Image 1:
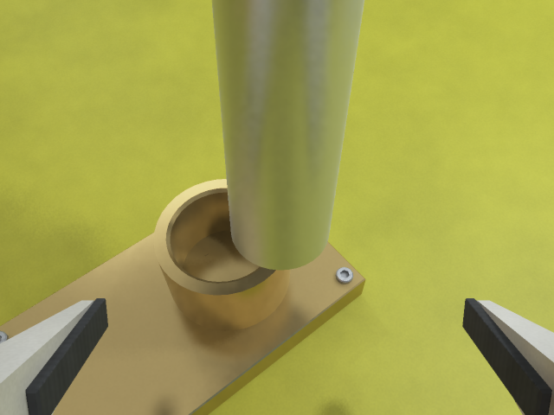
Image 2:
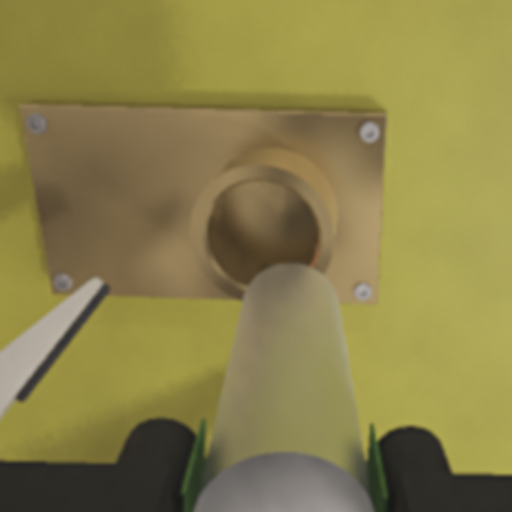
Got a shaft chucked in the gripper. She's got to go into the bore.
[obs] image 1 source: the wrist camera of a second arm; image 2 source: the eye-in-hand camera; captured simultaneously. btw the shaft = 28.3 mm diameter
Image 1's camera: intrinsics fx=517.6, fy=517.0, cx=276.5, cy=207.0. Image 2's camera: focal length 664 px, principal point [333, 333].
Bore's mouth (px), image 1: [222, 232]
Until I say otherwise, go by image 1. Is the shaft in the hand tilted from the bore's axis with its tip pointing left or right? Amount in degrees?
2.1 deg left
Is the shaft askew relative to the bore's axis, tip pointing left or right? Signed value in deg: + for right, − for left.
-2.1
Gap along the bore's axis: 13 mm
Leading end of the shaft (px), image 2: [290, 310]
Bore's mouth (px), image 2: [262, 238]
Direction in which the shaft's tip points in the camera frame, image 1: [-0.02, 0.65, 0.76]
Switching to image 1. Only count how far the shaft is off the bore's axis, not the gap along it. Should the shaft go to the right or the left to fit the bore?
It should go to the left.
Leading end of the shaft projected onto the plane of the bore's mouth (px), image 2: [294, 292]
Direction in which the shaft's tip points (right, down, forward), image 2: [-0.05, -0.38, 0.93]
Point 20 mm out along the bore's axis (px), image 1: [215, 195]
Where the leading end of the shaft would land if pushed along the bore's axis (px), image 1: [280, 252]
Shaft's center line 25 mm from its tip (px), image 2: [289, 343]
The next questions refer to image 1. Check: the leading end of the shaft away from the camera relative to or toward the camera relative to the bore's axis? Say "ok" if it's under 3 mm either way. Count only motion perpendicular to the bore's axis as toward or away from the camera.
Toward
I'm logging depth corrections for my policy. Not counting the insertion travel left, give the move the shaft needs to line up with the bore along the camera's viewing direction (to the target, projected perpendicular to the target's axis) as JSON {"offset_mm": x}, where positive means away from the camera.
{"offset_mm": 9}
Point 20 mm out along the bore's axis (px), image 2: [252, 260]
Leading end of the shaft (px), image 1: [280, 229]
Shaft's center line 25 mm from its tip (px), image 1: [282, 167]
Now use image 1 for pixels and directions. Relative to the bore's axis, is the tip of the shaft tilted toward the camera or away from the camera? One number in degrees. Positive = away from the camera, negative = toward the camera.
-5.5
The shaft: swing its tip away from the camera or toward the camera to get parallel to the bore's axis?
Away
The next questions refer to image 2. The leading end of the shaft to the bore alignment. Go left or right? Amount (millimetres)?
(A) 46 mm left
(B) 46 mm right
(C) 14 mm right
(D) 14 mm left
D
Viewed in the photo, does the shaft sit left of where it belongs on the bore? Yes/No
No
